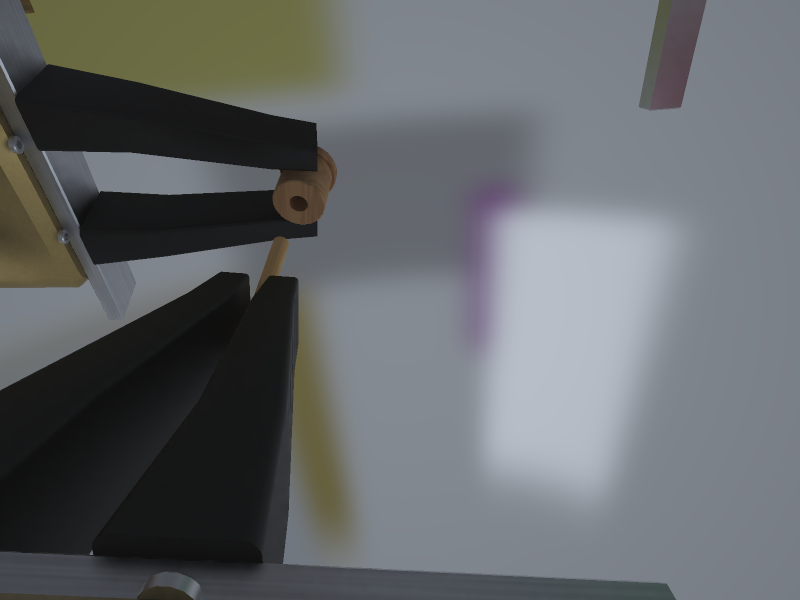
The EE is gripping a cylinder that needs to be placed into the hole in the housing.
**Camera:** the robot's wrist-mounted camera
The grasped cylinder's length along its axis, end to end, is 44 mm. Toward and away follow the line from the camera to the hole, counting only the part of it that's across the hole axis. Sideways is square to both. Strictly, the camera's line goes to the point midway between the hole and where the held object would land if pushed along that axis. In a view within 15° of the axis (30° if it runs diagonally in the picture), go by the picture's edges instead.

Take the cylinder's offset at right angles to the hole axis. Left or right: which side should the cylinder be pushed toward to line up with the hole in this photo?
right
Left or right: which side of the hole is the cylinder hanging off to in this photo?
left
